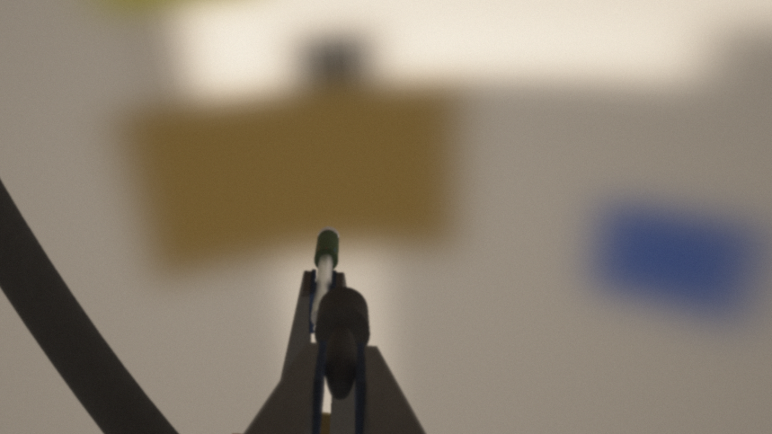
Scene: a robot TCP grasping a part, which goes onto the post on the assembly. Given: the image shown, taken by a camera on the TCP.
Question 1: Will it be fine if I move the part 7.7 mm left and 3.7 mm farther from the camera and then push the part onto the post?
Not yet. Tilt the part's tail end 2° farther from the camera, pivoting on its leading end. Then make that move, and slide it straight on.
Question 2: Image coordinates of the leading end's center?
(343, 310)
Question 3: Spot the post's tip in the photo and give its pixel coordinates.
(320, 318)
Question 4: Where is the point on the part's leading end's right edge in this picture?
(368, 311)
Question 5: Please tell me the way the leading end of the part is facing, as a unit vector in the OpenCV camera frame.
[0.05, -0.17, 0.98]
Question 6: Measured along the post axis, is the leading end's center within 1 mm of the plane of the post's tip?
Yes
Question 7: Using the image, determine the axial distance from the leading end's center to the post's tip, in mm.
0.8 mm
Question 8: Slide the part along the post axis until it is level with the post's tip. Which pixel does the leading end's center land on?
(343, 309)
